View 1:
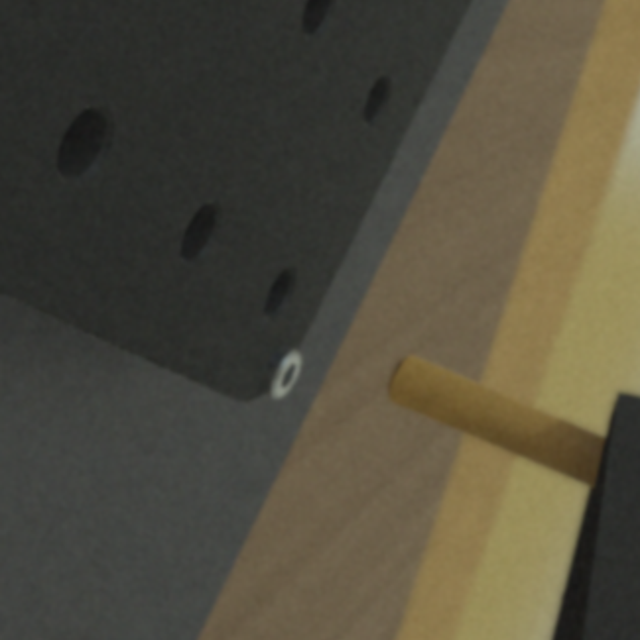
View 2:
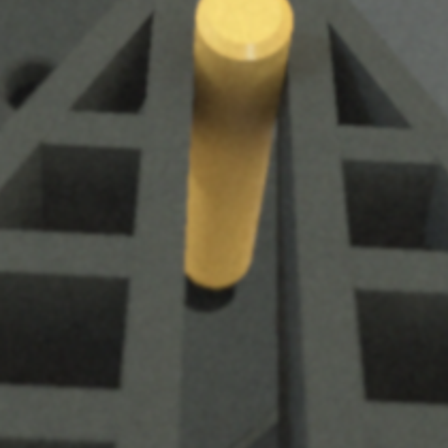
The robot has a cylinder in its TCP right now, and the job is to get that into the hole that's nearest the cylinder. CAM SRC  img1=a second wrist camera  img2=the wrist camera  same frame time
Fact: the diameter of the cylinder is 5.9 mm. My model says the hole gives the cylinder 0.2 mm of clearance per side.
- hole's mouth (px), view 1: x=280, y=293
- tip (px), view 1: x=396, y=376
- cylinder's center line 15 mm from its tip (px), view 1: x=512, y=425
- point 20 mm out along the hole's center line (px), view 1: x=427, y=355
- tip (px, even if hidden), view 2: x=215, y=256
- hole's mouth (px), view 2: x=205, y=279
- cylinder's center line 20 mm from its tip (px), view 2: x=228, y=149
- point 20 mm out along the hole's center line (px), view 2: x=215, y=191
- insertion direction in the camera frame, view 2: [-0.06, 0.54, 0.84]
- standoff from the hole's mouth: 18.6 mm
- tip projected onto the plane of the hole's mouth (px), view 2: x=205, y=332
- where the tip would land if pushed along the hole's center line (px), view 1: x=257, y=316
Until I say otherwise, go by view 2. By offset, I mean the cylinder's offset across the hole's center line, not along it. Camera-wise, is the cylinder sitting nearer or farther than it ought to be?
nearer
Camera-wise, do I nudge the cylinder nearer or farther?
farther
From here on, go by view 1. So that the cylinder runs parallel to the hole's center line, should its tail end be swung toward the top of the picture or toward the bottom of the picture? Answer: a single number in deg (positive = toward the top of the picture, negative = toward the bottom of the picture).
0
